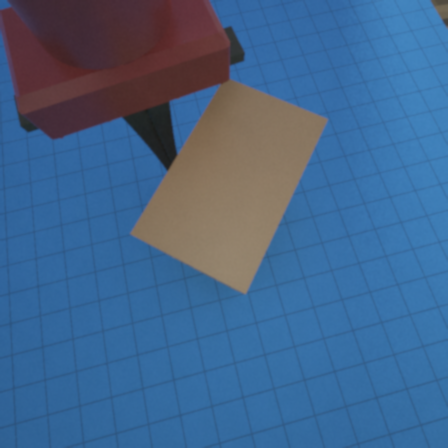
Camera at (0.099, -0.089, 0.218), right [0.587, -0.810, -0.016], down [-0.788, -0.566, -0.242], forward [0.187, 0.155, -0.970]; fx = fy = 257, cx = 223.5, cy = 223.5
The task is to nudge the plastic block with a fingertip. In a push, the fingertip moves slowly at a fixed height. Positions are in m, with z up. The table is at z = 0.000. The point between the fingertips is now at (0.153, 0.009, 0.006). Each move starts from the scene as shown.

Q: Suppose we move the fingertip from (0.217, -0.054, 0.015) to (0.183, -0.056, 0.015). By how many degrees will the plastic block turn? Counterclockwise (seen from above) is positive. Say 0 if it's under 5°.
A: 0

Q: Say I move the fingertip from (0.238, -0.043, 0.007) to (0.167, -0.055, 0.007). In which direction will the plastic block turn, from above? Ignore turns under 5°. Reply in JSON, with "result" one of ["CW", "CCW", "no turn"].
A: {"result": "no turn"}

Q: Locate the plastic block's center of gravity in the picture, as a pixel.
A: (232, 204)
